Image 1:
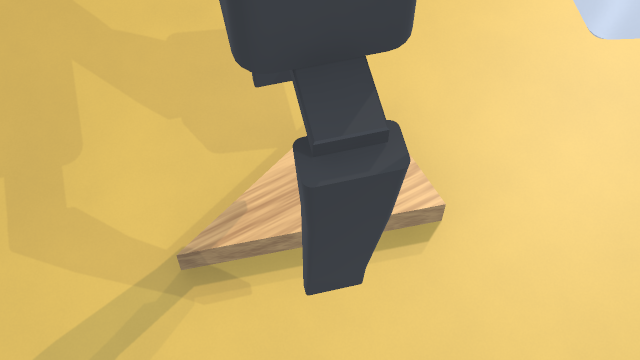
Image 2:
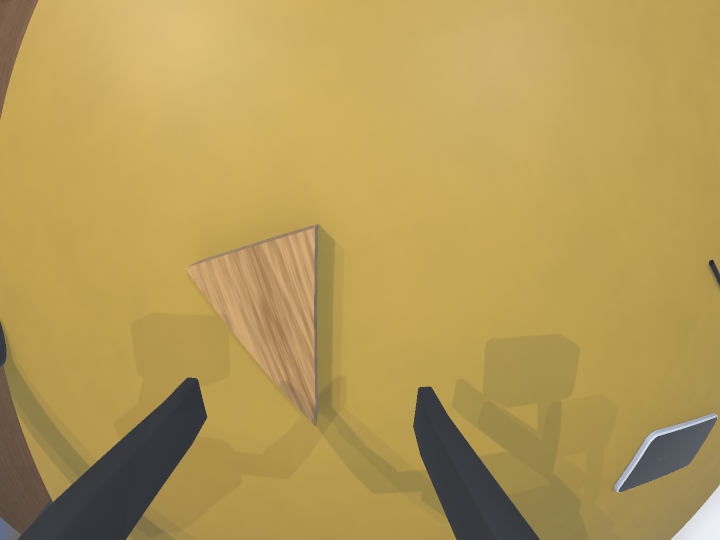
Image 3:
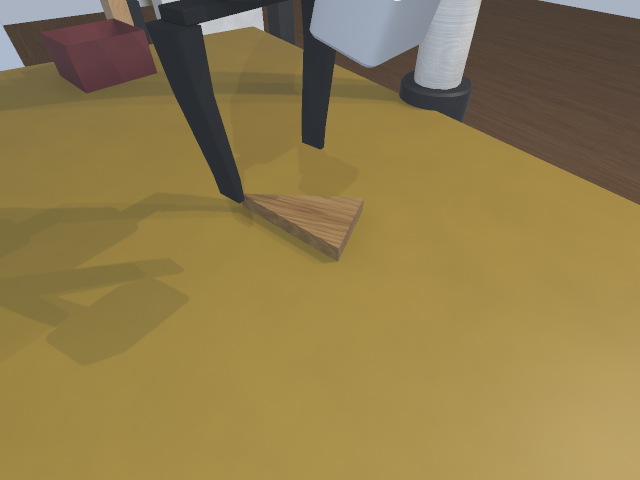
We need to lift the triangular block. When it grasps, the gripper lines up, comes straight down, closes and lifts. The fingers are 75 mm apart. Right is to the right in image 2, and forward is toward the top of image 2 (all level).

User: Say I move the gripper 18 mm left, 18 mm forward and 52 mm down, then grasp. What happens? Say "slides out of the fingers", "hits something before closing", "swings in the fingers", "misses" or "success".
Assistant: success

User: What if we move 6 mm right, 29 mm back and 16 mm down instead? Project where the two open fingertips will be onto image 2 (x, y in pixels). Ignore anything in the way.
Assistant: (242, 431) and (417, 436)

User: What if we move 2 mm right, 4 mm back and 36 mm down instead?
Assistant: (237, 360) and (405, 364)
